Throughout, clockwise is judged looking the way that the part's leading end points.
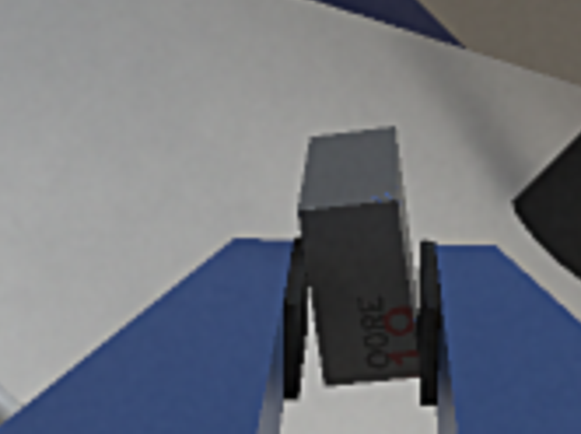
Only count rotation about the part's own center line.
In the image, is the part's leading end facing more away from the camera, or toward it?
Away

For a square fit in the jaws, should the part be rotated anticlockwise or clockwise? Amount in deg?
Clockwise, 9°

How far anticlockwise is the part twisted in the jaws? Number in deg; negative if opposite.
9
